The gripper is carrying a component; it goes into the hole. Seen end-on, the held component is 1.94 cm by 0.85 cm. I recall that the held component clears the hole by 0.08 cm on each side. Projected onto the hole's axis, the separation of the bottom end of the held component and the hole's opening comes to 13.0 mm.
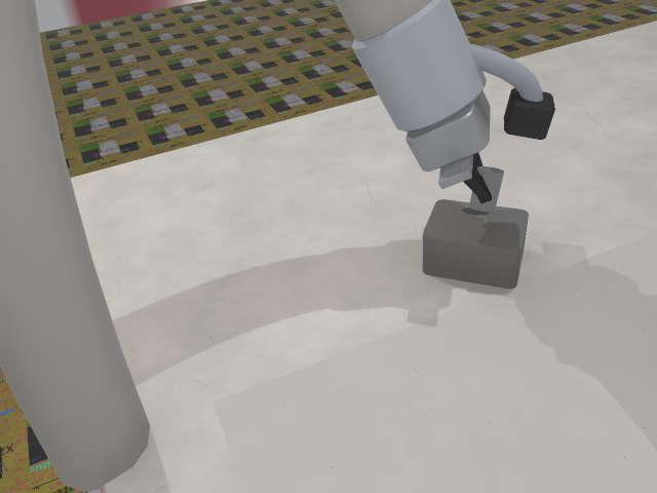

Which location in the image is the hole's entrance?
(475, 211)
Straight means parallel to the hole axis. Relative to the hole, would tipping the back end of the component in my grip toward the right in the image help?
No
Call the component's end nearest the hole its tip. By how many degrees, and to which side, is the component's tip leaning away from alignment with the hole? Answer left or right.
7 degrees, left
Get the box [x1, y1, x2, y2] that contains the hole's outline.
[462, 207, 489, 215]
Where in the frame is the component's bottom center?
(481, 208)
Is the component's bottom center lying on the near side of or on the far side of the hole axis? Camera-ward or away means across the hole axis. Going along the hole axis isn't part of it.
near side
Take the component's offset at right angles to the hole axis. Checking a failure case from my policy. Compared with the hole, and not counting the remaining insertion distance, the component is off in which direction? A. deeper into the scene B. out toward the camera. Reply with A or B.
B
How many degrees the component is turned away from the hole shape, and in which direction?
8° counterclockwise
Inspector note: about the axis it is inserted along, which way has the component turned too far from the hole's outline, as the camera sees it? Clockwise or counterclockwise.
counterclockwise
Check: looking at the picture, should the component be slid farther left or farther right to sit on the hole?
Farther left
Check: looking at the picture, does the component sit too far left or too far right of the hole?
Too far right
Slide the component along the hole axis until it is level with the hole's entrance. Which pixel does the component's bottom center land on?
(480, 222)
